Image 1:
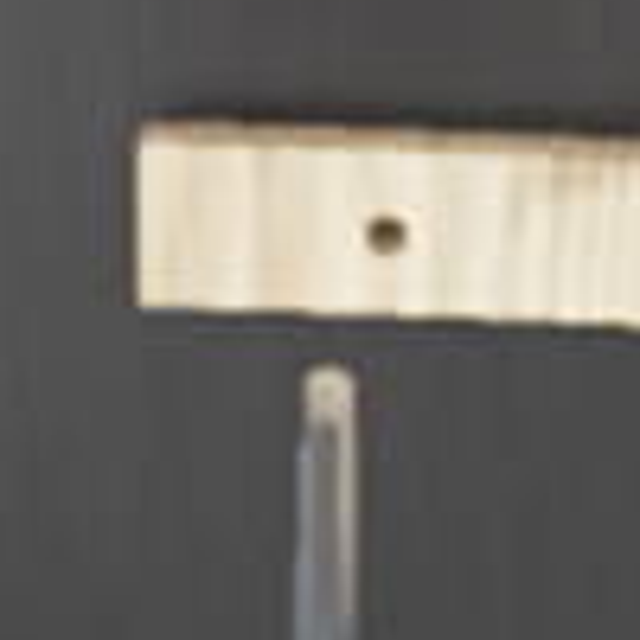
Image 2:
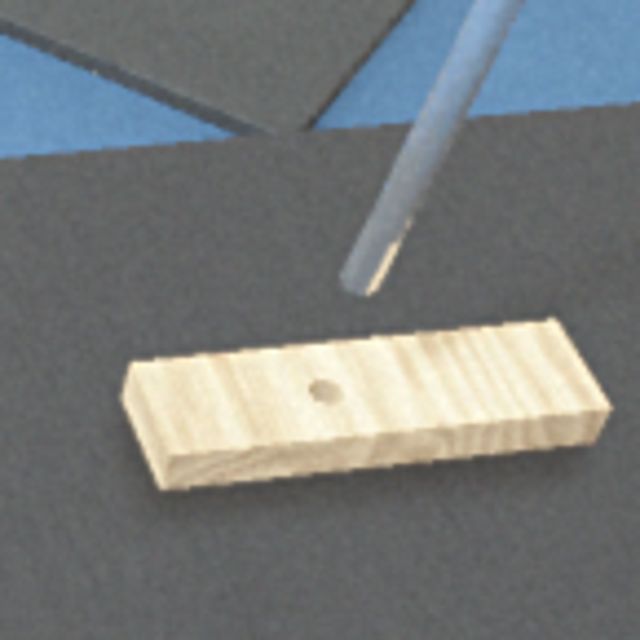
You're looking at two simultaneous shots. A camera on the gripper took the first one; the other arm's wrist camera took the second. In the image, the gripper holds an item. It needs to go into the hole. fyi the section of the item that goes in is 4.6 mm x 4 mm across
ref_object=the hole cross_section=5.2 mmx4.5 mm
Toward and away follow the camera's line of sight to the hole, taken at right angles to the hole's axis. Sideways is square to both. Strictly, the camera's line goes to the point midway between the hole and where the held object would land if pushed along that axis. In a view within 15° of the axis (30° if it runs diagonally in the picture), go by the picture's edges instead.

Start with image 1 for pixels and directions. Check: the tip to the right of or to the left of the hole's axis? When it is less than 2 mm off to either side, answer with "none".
left
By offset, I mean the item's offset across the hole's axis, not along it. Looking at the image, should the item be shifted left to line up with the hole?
No
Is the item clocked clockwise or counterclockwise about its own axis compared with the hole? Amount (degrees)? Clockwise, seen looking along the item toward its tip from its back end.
Hard to tell from this view: probably between 20 degrees clockwise and 15 degrees counterclockwise. I'd look again from closer, or from another side.
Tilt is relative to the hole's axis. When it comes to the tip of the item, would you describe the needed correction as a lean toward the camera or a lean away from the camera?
Away
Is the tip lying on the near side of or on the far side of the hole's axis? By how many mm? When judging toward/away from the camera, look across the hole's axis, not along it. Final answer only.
6 mm to the far side
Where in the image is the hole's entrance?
(386,236)
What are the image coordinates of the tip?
(329,387)
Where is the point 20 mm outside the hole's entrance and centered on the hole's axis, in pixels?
(387,309)
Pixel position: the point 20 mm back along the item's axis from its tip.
(327,505)
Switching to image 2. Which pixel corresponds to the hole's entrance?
(327,392)
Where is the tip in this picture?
(357,283)
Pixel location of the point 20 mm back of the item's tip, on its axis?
(413,172)
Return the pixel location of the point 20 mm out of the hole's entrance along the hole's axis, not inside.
(367,282)
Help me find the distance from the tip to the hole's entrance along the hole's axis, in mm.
26
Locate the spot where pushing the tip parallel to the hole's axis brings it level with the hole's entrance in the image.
(305,426)
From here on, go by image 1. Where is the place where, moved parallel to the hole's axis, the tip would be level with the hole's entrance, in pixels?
(333,286)
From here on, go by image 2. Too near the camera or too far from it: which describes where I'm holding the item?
Too near the camera.
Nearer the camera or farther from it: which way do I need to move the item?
Farther from it.
